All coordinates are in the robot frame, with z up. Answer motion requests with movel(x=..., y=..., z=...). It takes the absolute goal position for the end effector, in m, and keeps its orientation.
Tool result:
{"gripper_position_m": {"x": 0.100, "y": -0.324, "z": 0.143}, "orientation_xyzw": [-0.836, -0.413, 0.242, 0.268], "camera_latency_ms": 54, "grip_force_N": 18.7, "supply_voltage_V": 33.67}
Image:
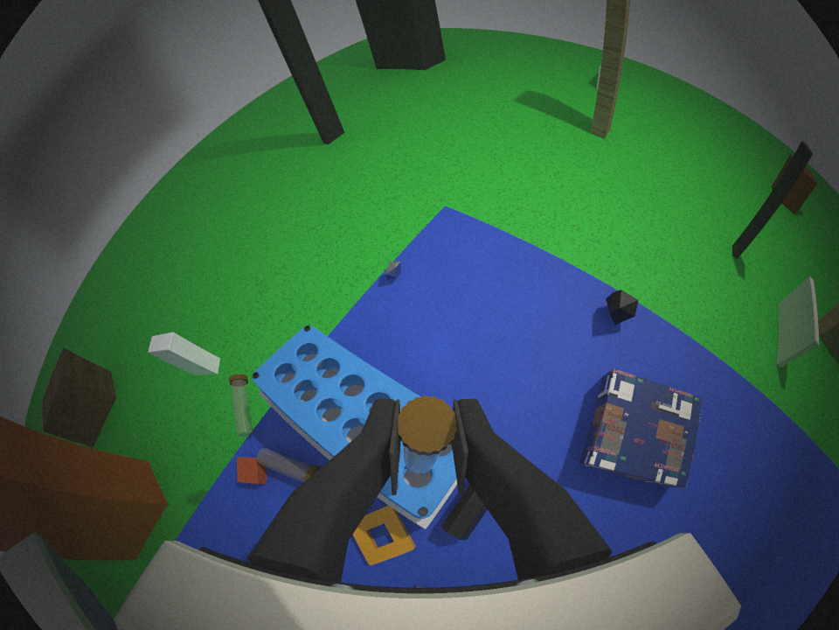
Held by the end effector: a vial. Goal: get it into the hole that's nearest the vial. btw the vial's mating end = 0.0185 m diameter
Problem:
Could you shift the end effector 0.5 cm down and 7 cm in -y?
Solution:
movel(x=0.100, y=-0.394, z=0.138)
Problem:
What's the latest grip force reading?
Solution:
18.7 N
